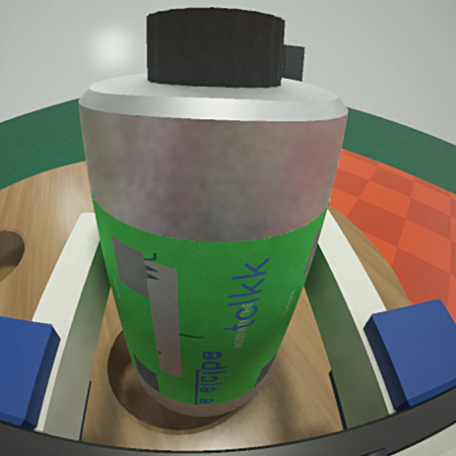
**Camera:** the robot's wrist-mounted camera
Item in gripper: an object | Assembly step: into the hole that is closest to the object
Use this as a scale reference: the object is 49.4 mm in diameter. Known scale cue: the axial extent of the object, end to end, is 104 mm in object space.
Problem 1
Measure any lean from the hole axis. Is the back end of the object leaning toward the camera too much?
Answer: No
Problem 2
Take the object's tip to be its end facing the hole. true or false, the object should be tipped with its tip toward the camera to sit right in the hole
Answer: false
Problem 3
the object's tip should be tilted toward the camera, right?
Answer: no
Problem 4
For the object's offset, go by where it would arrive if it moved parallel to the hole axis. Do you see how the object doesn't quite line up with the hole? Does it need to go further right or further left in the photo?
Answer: It needs to go further left.
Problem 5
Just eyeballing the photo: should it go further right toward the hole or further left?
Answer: It should go further left.
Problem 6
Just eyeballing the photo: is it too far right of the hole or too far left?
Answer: It's too far right.
